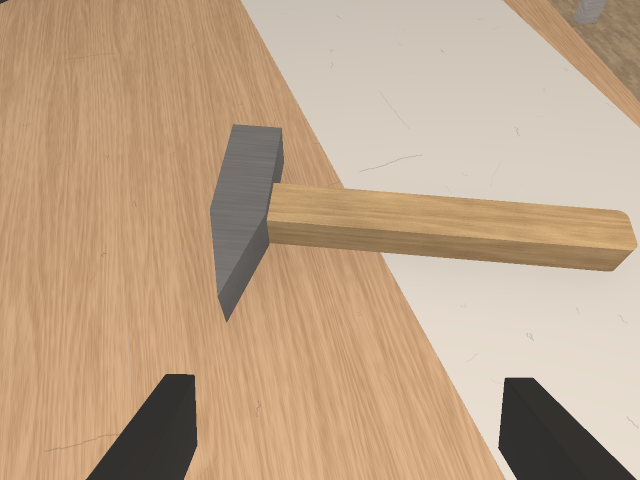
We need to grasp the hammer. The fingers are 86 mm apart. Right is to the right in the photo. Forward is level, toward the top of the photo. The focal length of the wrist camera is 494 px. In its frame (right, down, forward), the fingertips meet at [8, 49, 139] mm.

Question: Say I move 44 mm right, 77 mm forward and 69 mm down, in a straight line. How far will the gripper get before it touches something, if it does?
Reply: All the way

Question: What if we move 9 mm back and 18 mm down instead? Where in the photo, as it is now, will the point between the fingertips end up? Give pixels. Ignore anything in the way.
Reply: [346, 457]

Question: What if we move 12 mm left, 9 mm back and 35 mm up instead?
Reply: [305, 410]

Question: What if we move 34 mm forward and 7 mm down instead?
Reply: [344, 313]

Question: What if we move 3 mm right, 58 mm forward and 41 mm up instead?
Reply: [362, 159]
